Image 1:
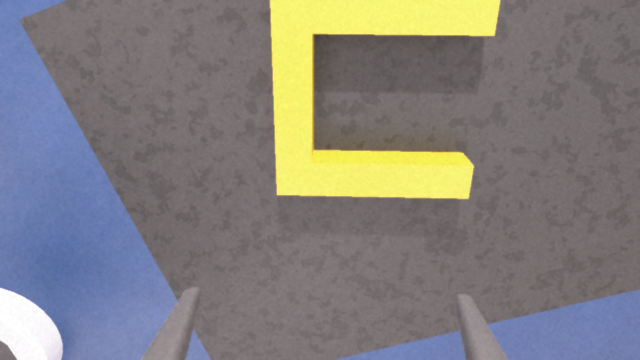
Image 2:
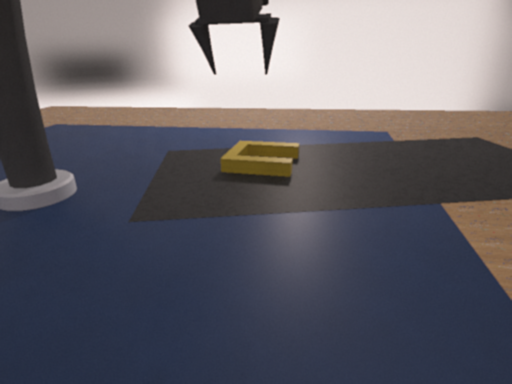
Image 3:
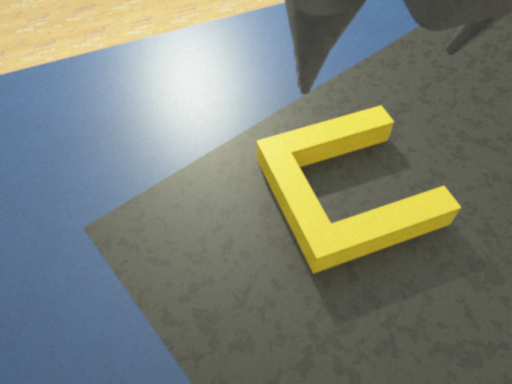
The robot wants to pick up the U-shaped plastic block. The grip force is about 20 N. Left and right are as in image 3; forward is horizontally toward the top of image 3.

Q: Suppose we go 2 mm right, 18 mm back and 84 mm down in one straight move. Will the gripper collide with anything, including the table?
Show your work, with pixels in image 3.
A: Path of the gripper's tip: [379, 69] to [355, 209]
Height above the table: 137 mm to 53 mm
Nothing is in the way.
Answer: No
